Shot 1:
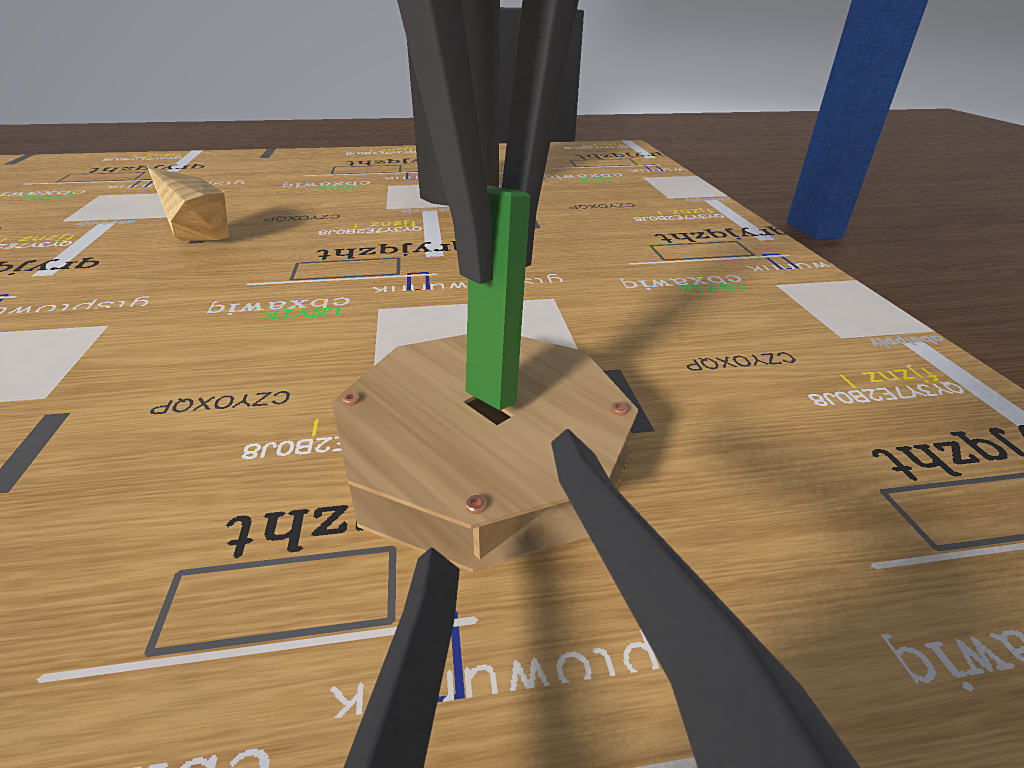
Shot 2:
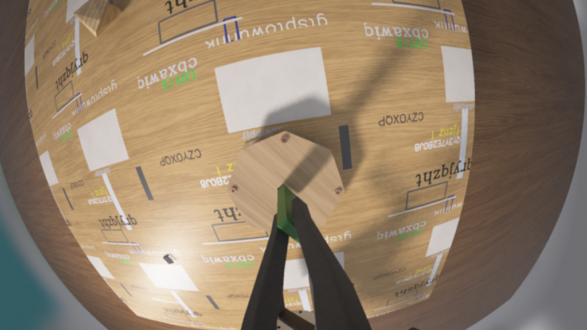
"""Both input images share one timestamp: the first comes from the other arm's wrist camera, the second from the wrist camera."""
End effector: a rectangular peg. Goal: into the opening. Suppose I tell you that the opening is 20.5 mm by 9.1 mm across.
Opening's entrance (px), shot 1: (488, 408)
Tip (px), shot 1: (490, 399)
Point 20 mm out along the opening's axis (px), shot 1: (487, 366)
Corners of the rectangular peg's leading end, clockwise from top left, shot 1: (469, 394), (481, 389), (512, 405), (499, 410)
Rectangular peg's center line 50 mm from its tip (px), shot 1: (496, 275)
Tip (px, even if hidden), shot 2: (287, 193)
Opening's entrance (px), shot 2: (287, 192)
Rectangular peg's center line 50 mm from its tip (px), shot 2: (290, 213)
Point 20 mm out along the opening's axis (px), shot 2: (286, 202)
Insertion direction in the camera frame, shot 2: [-0.02, -0.35, 0.94]
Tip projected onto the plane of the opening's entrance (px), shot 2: (287, 192)
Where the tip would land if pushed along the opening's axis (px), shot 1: (490, 407)
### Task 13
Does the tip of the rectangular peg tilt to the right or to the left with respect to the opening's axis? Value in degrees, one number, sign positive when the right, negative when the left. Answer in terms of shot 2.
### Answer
-2
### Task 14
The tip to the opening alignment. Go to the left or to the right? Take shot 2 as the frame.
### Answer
Left
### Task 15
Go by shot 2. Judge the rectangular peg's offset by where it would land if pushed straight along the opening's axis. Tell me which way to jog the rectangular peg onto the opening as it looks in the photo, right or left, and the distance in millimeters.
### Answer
Left, 0.9 millimeters
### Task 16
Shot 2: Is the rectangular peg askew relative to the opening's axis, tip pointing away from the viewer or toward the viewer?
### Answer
Away
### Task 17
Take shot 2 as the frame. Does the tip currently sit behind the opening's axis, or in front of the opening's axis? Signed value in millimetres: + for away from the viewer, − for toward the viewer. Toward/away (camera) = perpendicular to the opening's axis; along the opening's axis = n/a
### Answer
-0.9
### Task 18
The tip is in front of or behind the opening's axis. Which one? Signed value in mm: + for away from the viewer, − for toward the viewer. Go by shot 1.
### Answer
0.9
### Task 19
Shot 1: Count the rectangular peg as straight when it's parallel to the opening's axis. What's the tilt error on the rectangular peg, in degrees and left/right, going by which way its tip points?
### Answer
3° left
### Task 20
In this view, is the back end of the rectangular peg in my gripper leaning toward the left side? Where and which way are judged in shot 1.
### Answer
No
